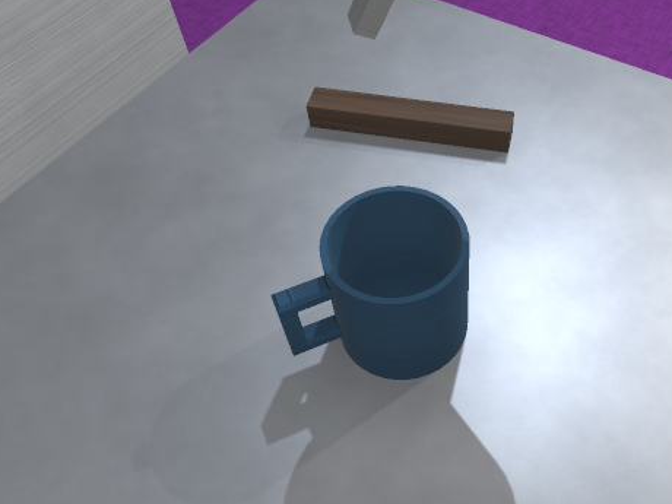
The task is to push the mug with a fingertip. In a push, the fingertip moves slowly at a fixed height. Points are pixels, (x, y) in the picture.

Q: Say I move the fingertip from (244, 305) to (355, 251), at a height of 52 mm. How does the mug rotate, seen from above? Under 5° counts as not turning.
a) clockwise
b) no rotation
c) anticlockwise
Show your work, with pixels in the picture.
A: In the picture, it goes mostly right.
The center of mass is at (390, 295). Projected to the push's height, it's at (387, 274).
The push's line passes above the center of mass.
Pushing right, above the center of mass, turns it clockwise.
Answer: a
